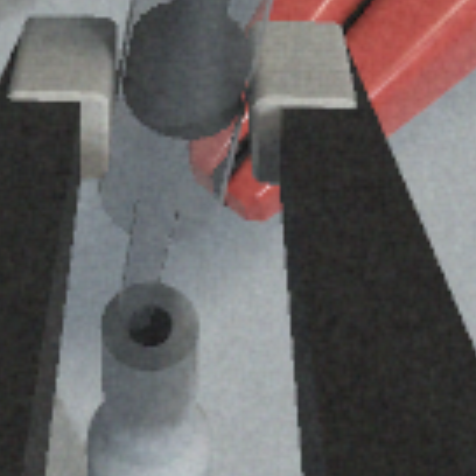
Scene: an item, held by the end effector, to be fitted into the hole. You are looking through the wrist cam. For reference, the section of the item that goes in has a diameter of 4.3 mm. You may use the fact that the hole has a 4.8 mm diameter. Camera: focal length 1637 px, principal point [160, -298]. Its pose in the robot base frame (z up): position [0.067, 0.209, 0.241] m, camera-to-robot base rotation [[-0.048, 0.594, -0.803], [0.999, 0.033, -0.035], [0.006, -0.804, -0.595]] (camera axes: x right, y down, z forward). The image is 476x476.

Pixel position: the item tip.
[133, 315]
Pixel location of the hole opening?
[149, 325]
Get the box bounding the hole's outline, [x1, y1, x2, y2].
[126, 305, 172, 346]
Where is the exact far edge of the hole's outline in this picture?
[149, 305]
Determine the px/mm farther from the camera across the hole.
8.8
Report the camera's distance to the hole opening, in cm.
18.0 cm
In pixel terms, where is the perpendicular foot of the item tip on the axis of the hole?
[149, 314]
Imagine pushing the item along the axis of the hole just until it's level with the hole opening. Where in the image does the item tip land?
[134, 326]
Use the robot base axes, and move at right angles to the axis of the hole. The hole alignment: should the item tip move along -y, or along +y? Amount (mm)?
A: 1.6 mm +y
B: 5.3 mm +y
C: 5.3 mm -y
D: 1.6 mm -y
A
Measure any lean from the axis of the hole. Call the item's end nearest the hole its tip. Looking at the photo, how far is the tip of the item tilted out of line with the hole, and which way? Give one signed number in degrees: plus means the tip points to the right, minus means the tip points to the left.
-7°
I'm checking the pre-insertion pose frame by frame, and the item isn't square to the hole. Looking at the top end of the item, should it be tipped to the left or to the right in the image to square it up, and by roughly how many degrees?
To the left, about 7°
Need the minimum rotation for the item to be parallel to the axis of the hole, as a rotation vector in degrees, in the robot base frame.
[7, 1, 0]
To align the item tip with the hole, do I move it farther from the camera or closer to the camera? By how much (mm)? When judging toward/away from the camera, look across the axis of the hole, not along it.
0.1 mm farther
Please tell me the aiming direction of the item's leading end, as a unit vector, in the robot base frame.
[0.01, -0.13, -0.99]
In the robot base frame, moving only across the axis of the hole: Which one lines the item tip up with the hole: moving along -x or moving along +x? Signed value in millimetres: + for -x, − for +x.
+0.2
